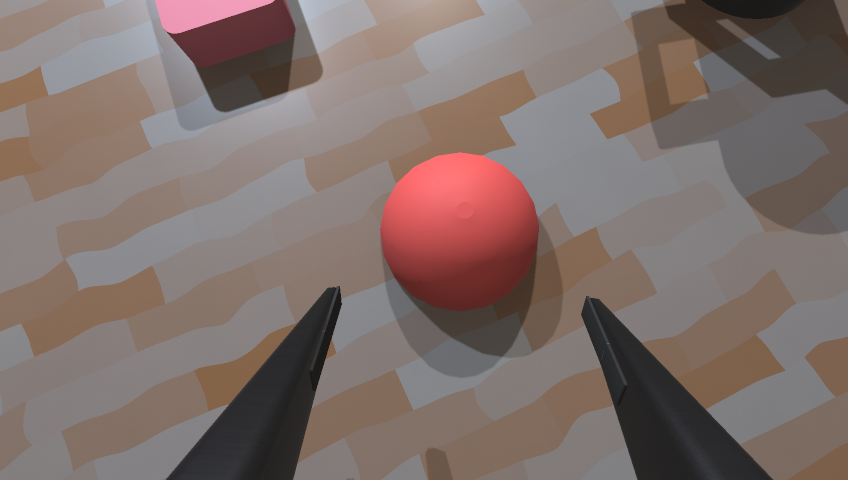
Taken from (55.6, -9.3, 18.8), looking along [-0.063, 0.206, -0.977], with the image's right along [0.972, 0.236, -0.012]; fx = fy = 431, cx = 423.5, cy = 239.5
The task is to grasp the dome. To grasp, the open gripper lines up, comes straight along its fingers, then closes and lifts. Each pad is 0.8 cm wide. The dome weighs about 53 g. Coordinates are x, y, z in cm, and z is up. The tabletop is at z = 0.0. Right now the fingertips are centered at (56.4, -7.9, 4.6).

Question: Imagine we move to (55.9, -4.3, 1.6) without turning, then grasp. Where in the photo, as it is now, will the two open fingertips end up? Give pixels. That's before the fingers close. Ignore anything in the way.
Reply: (367, 213) and (559, 220)

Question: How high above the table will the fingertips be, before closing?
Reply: 1.6 cm

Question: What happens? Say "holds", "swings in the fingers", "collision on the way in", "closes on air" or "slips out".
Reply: holds

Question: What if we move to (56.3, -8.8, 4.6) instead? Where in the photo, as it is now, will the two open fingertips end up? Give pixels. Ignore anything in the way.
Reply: (331, 318) and (576, 329)
